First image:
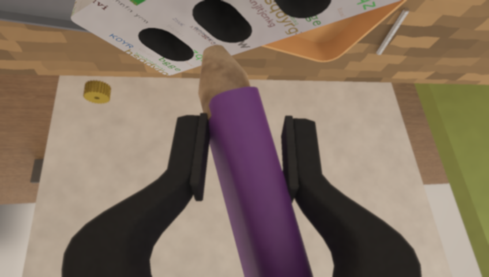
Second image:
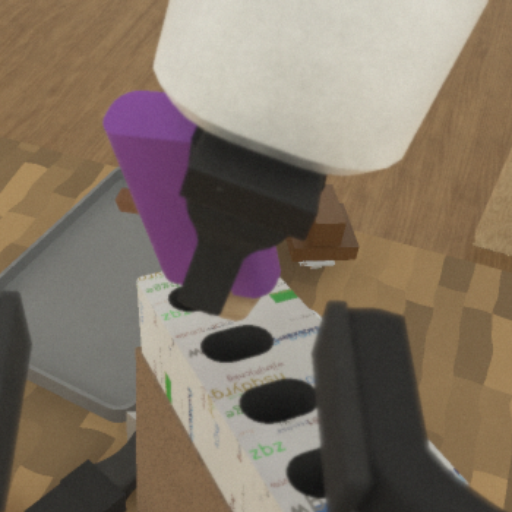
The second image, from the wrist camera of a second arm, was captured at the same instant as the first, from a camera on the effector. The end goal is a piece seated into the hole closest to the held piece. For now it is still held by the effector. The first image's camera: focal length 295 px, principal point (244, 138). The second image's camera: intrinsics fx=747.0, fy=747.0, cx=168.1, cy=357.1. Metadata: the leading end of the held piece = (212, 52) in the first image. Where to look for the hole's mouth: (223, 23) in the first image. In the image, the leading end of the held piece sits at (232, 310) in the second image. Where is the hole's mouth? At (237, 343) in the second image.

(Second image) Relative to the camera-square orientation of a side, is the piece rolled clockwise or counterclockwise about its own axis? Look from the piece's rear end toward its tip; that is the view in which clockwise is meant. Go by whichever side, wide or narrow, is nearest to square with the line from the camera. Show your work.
Across its tip, its midline runs from (216, 307) to (248, 313)
Square to the camera, that would run from (216, 315) to (249, 305)
So it's rolled about 34° clockwise
=> Clockwise
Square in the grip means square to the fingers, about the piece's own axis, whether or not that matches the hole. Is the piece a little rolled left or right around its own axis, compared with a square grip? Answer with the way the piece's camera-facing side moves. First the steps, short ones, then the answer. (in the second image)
Across its tip, its midline runs from (216, 307) to (248, 313)
Square in the fingers, that would run from (215, 310) to (249, 310)
So it's rolled about 14° left
=> Left
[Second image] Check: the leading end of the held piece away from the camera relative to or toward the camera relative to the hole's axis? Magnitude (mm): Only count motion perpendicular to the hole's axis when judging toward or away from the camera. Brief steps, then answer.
The second image: tip at (232, 310), hole at (237, 343)
The first image: tip at (212, 52), hole at (223, 23)
Let g be the gap along the axis, d the offset away from the second image's camera, and s the offset to the right in the second image
s ≈ -1.5 mm
In the second image it looks 8.9 mm out along the axis: 0.78 g + 0.63 d = 8.9
In the first image it looks -2.1 mm across the axis (right is positive): -0.96 d - 0.27 s = -2.1
Solving: g = 9.3 mm, d = 2.6 mm
=> Away, 2.6 mm
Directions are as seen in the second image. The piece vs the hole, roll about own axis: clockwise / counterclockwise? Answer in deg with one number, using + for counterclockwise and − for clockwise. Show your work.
Across its tip, its midline runs from (216, 307) to (248, 313)
Matched to the hole, that would run from (217, 318) to (248, 302)
So it's rolled about 47° clockwise
=> -47
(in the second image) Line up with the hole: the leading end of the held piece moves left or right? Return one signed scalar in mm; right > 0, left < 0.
1.5
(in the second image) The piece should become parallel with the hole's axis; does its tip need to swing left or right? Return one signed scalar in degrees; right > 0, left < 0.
-11
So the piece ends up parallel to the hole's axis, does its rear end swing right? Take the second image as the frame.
Yes
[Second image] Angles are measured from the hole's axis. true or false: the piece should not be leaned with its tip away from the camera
true
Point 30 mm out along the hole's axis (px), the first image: (213, 115)
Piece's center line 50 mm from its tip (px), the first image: (258, 216)
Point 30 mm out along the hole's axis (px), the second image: (240, 249)
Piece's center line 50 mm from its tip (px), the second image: (192, 176)
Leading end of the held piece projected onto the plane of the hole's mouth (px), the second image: (232, 337)
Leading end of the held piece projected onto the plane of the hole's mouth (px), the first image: (215, 26)
